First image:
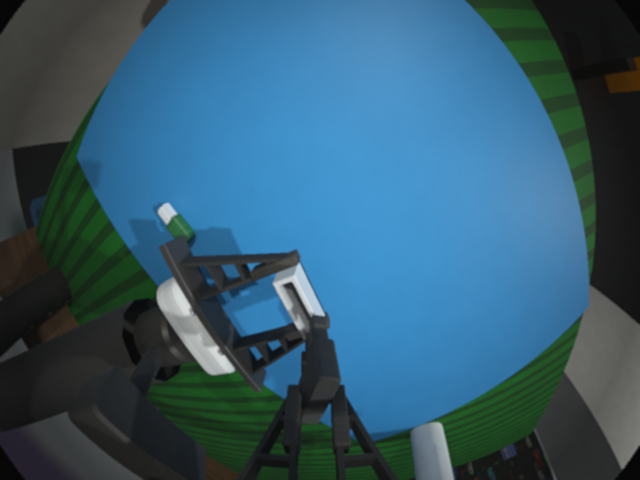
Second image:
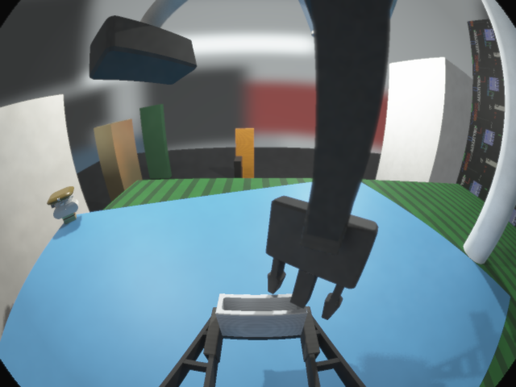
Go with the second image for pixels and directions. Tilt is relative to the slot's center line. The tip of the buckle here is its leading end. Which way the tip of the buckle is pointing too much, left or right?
It points too much to the left.
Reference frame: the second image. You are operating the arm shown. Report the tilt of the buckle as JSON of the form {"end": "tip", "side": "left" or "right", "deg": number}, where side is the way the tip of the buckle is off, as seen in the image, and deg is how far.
{"end": "tip", "side": "left", "deg": 5}
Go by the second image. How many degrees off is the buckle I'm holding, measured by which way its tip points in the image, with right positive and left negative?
-5°
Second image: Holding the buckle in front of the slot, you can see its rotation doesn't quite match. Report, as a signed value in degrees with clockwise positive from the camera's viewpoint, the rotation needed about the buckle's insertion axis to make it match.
-36 degrees
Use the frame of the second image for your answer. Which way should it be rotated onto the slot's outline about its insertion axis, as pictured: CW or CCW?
CCW
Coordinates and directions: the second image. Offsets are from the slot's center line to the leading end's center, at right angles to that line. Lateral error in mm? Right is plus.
16.6 mm
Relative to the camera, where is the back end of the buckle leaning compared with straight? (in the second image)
Away from the camera
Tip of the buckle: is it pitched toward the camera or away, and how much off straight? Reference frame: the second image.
Toward, 3°
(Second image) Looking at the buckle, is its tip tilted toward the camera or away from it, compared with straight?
toward
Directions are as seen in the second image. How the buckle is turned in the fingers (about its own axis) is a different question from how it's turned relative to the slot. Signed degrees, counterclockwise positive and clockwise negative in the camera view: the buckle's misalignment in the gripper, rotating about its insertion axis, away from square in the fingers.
-13°
